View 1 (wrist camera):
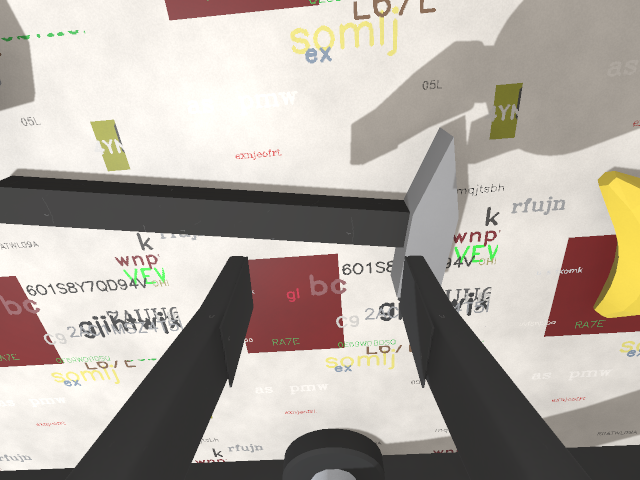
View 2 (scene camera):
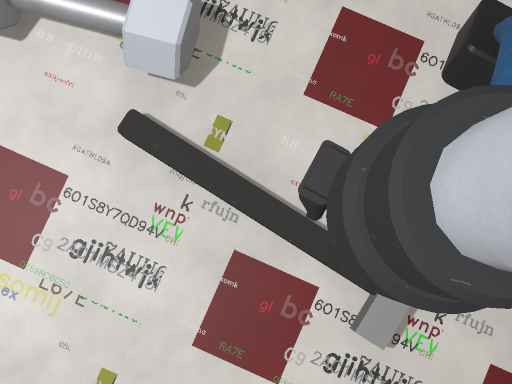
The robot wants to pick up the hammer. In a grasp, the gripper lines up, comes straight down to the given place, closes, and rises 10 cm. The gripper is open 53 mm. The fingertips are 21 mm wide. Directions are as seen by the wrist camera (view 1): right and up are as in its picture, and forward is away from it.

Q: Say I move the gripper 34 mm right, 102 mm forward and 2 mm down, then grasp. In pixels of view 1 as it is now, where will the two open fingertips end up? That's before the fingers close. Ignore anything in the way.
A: [335, 266] and [420, 266]

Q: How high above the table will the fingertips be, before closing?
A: 11 mm

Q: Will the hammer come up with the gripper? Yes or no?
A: No
